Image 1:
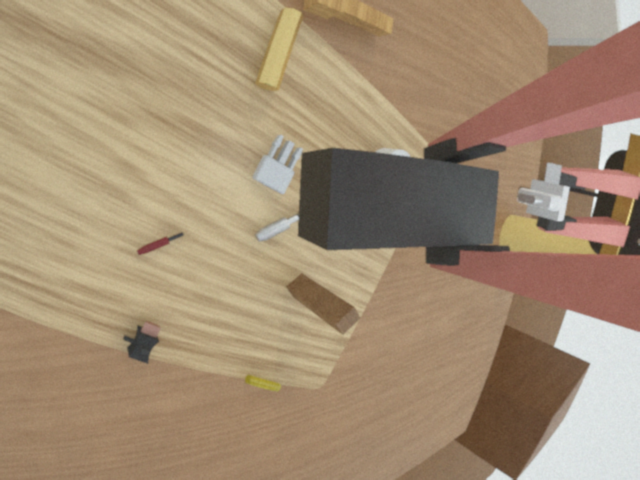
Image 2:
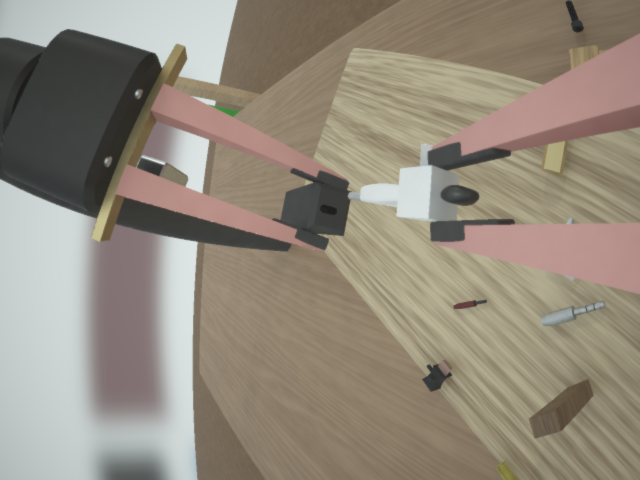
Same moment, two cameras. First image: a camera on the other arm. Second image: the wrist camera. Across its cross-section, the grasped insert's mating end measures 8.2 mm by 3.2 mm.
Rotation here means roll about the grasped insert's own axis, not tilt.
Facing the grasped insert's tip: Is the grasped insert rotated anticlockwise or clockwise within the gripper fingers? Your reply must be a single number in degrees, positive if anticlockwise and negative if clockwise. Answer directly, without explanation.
5

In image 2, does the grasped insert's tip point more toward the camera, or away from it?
away
